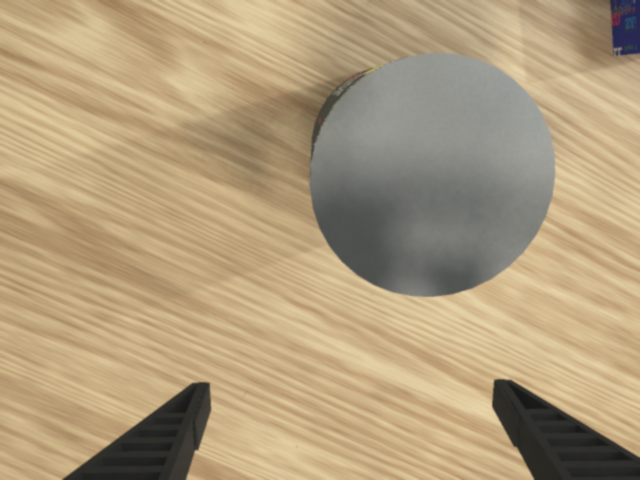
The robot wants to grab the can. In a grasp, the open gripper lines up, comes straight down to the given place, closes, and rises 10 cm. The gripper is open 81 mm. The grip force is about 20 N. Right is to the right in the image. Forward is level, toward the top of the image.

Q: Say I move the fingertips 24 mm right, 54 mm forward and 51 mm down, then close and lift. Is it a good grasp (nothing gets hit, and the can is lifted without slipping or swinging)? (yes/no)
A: yes
